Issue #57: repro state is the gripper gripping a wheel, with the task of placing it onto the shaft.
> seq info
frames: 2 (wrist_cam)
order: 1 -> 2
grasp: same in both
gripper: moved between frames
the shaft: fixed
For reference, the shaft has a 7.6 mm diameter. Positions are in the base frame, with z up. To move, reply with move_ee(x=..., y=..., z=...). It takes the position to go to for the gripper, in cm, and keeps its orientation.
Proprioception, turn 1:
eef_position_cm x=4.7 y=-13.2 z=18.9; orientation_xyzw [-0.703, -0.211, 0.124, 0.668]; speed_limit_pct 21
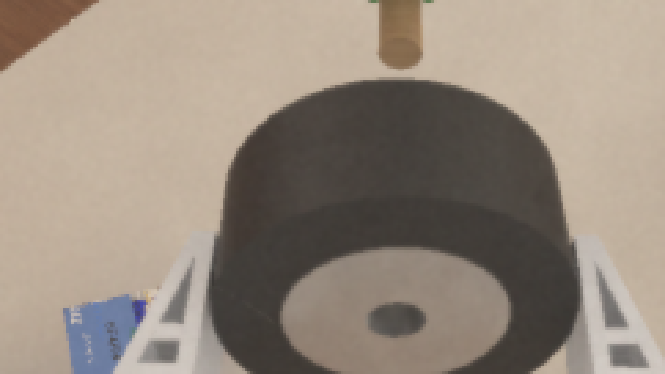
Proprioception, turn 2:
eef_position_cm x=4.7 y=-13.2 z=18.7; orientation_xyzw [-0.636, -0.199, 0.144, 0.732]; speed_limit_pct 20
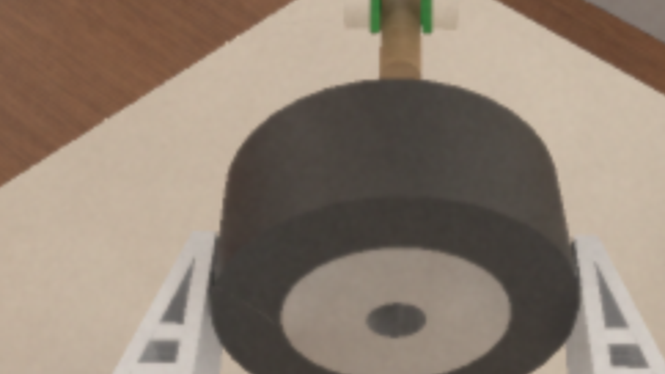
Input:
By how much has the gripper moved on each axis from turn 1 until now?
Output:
x=0.0 y=0.0 z=-0.2
